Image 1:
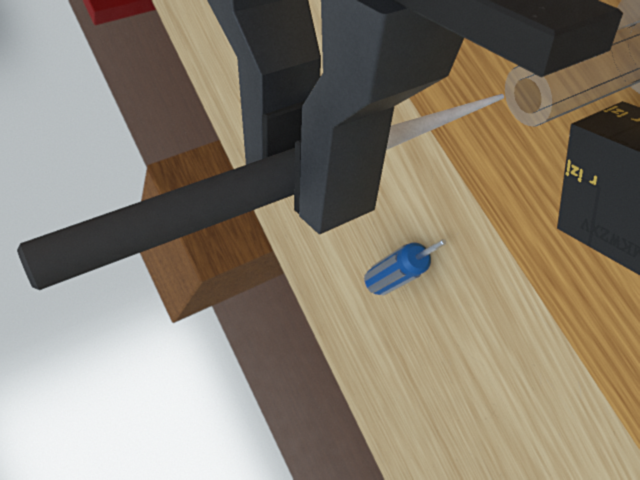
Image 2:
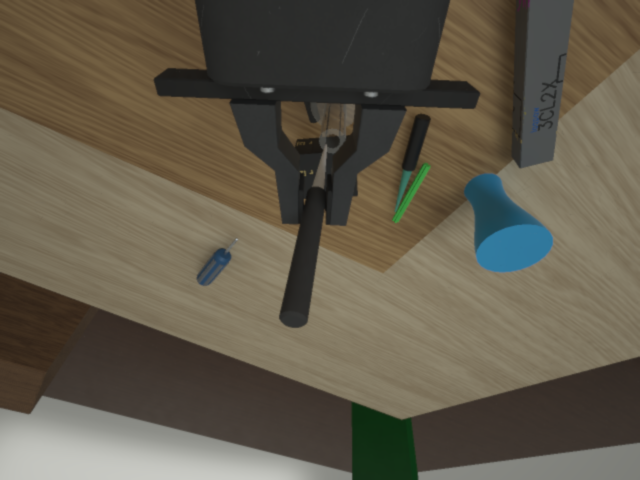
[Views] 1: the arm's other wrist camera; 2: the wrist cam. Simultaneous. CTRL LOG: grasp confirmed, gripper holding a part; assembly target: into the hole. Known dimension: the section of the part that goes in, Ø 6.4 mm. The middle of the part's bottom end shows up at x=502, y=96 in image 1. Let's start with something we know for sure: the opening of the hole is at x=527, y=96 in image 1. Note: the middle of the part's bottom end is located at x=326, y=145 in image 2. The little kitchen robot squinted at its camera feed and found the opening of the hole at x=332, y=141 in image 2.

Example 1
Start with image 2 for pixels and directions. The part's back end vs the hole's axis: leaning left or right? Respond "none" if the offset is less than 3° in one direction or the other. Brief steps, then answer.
Tip at x=326, y=145
50 mm back along its center line: x=316, y=197
If it were straight, that would be at x=320, y=197
The difference has a component of 4.0 px left
At about 2.11 px/mm, that's 4.0 / 2.11 = 1.9 mm
Its back end leans asin(1.9 / 50) = 2° that way, so its tip points right
So: none
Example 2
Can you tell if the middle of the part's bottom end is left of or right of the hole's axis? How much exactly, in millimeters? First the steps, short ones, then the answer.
Tip at x=326, y=145, hole at x=332, y=141
Gap along the axis ≈ 5.2 mm
Pushed straight in, it lands at x=326, y=141
Its miss has a component of 5.8 px left
Scale that way ≈ 1.68 px/mm
Offset = 5.8 / 1.68 = 3.5 mm
So: 3.5 mm left
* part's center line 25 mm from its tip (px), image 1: x=421, y=125
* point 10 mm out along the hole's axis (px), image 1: x=497, y=108
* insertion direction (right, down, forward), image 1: [0.85, -0.37, 0.38]
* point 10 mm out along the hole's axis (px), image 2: x=331, y=149
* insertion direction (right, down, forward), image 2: [0.07, -0.70, 0.71]
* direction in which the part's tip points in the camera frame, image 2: [0.11, -0.70, 0.70]
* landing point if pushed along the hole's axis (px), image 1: x=517, y=90
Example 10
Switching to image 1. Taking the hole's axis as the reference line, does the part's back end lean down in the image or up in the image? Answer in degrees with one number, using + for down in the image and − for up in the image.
-1
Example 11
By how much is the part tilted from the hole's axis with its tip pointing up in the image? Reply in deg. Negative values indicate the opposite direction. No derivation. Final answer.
-1
